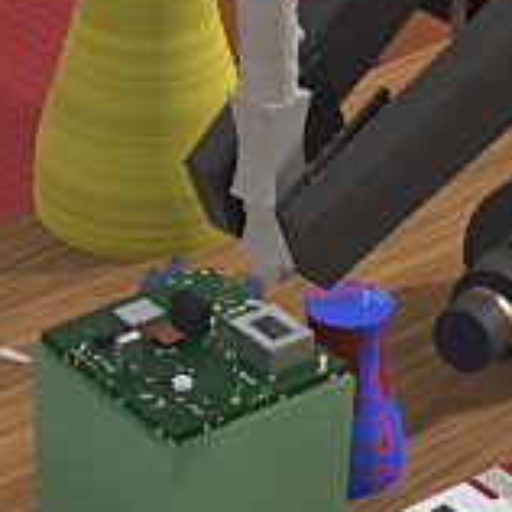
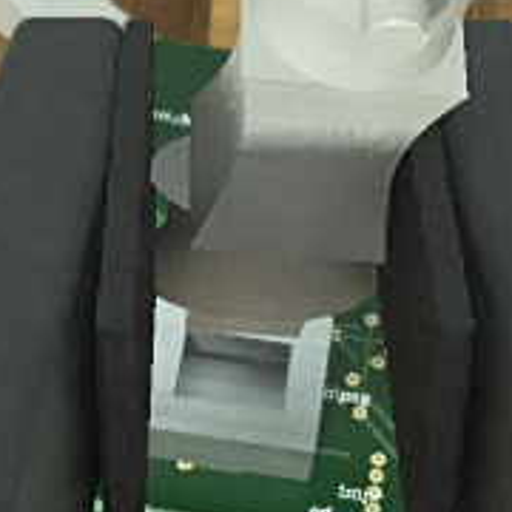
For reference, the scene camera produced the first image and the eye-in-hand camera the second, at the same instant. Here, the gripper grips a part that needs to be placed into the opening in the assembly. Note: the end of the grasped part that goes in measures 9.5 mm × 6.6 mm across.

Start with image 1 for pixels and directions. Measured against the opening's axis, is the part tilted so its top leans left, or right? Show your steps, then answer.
Tip at (274, 276)
50 mm back along its center line: (268, 64)
If it were straight, that would be at (283, 72)
The difference has a component of 15.6 px left
At about 4.53 px/mm, that's 15.6 / 4.53 = 3.4 mm
Its top leans asin(3.4 / 50) = 4° that way, so its tip points right
Answer: left
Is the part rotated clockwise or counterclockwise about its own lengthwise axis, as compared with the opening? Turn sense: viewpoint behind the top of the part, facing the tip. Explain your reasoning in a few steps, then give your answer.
Across its tip, its midline runs from (260, 271) to (288, 281)
Matched to the opening, that would run from (262, 270) to (286, 282)
So it's rolled about 8° counterclockwise
Answer: counterclockwise
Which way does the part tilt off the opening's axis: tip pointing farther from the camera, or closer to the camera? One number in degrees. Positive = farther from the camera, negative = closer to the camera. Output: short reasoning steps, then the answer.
Tip at (274, 276)
50 mm back along its center line: (268, 64)
If it were straight, that would be at (283, 72)
The difference has a component of 9.2 px farther from the camera
At about 2.1 px/mm, that's 9.2 / 2.1 = 4.4 mm
Its top leans asin(4.4 / 50) = 5° that way, so its tip points closer to the camera
Answer: -5
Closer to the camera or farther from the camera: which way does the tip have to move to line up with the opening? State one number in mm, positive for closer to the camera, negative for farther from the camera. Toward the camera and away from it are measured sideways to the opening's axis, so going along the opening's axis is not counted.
0.0
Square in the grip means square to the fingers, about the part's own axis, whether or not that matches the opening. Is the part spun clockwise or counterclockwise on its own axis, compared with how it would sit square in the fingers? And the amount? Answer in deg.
0°
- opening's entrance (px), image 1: (271, 327)
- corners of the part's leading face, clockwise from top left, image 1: (251, 275), (269, 266), (297, 276), (279, 286)
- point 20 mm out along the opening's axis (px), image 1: (275, 251)
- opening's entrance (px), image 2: (233, 369)
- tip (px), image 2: (241, 300)
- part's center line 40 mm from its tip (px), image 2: (341, 34)
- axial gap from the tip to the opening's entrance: 13.5 mm
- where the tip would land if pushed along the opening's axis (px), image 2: (232, 370)
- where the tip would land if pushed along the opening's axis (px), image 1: (272, 327)
